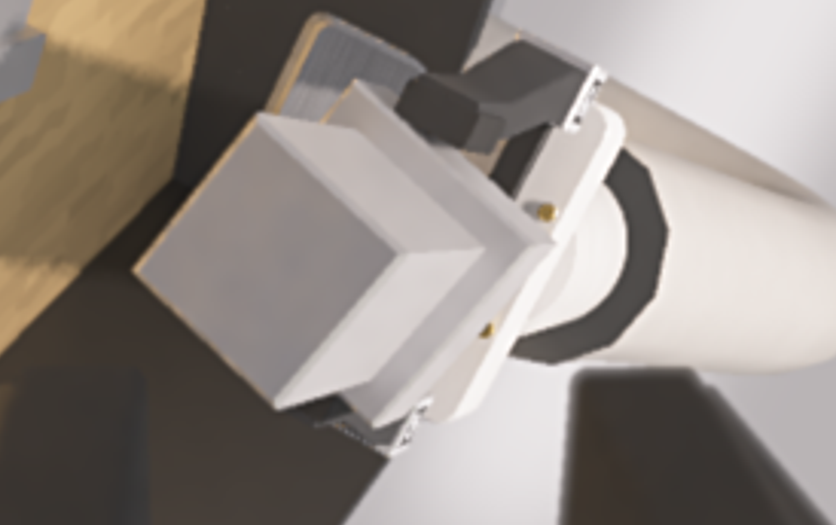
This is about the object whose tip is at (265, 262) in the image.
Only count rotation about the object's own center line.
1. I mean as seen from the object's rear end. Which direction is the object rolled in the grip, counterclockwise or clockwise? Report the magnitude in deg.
Counterclockwise, 13.7 degrees
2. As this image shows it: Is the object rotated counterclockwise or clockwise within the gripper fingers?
Clockwise
